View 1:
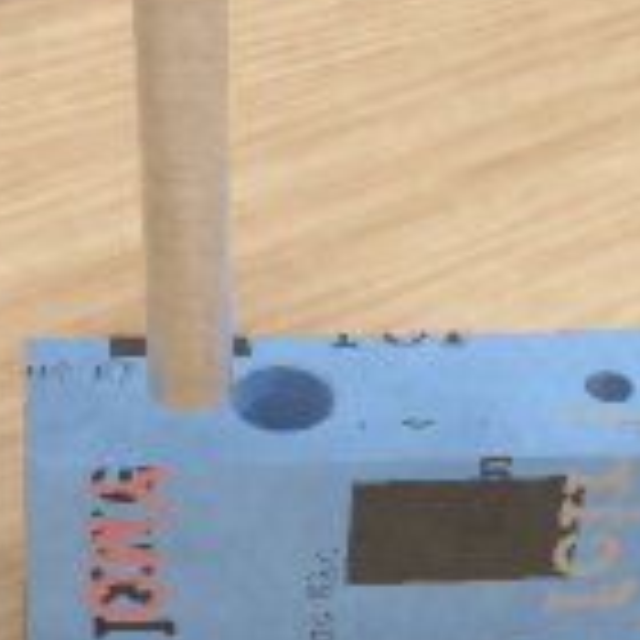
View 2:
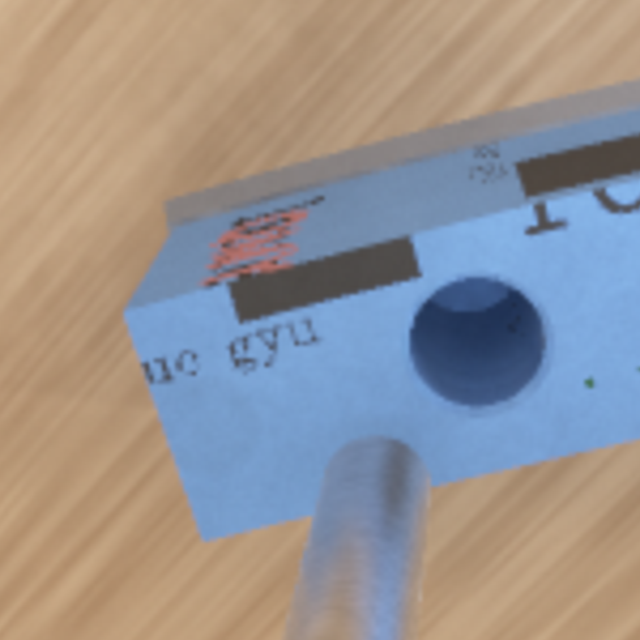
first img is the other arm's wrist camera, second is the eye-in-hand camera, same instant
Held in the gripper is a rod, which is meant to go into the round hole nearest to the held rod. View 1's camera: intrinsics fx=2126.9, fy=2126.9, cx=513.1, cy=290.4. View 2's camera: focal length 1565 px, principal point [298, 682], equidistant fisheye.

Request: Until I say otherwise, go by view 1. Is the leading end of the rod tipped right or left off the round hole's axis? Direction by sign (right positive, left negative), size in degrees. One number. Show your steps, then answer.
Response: Leading end at [190, 383]
50 mm back along its center line: [182, 75]
If it were straight, that would be at [197, 81]
The difference has a component of 15.4 px left
At about 7.93 px/mm, that's 15.4 / 7.93 = 1.9 mm
Its rear end leans asin(1.9 / 50) = 2° that way, so its leading end points right
Final answer: 2

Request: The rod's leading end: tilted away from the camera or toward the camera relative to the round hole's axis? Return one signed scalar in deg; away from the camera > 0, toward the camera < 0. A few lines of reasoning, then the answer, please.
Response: If it were straight, the rod would be seen about 50° from end-on
It's seen about 52° from end-on
Its rear end leans 52 - 50 = 2° away from the camera, so its leading end points toward the camera
Final answer: -2

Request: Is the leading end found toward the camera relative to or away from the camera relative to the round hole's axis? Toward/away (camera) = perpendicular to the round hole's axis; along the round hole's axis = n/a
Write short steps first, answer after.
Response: View 1: leading end at [190, 383], round hole at [282, 393]
View 2: leading end at [377, 486], round hole at [477, 345]
Let g be the gap along the axis, d the offset away from view 1's camera, and s the offset to the right in view 1
s ≈ -13.3 mm
In view 1 it looks 0.8 mm out along the axis: 0.77 g + 0.64 d + 0.02 s = 0.8
In view 2 it looks 14.0 mm out along the axis: 0.31 g - 0.95 d - 0.04 s = 14.0
Solving: g = 10.4 mm, d = -10.8 mm
Final answer: Toward
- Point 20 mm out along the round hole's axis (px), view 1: [288, 287]
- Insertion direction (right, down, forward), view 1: [-0.11, 0.80, 0.59]
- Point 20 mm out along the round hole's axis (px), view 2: [485, 405]
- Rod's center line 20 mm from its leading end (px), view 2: [363, 562]
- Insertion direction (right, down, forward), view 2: [0.07, -0.50, 0.86]
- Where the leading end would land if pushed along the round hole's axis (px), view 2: [378, 451]
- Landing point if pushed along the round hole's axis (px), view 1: [188, 439]

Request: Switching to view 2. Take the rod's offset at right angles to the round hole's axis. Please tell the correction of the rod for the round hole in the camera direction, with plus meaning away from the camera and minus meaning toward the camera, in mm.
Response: -12.7 mm

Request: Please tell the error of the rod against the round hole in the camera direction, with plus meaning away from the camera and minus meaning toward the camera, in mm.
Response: +12.7 mm
